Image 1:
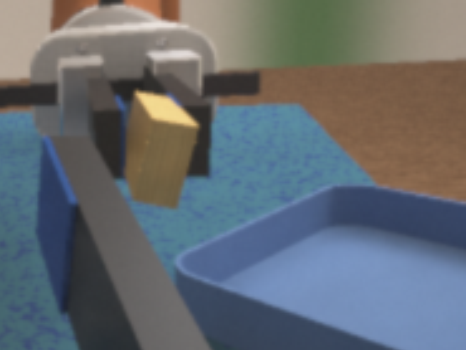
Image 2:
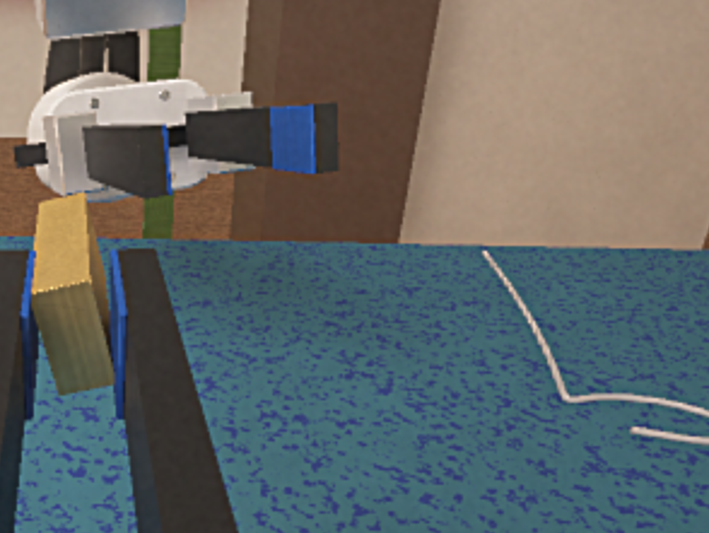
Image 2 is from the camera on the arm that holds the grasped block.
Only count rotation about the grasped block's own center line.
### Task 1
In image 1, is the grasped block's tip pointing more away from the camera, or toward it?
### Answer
Toward

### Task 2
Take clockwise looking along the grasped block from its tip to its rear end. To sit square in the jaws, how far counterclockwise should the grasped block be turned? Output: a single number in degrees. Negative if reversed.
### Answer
13.4

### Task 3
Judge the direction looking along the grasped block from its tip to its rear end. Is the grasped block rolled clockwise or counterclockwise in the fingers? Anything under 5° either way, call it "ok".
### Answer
Clockwise
